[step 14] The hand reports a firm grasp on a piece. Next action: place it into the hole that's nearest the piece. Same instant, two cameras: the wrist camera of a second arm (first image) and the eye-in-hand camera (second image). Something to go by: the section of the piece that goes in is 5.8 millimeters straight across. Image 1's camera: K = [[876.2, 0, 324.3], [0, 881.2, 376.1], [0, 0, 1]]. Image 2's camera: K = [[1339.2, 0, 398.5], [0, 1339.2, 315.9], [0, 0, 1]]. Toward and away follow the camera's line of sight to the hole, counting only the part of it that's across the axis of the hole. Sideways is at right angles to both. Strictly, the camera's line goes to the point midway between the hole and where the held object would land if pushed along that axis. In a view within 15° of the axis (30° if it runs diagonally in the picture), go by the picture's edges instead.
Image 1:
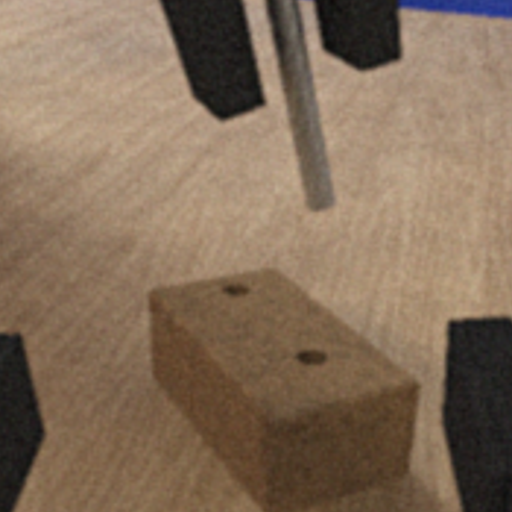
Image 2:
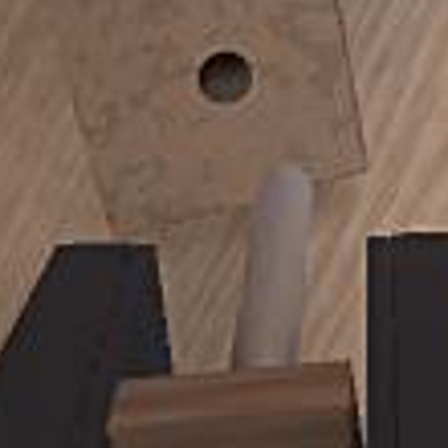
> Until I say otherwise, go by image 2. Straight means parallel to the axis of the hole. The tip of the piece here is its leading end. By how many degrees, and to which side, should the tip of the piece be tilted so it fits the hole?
16° to the left
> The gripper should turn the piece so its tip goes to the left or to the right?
So the tip goes to the left.
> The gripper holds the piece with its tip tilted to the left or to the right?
The tip is tilted to the right.
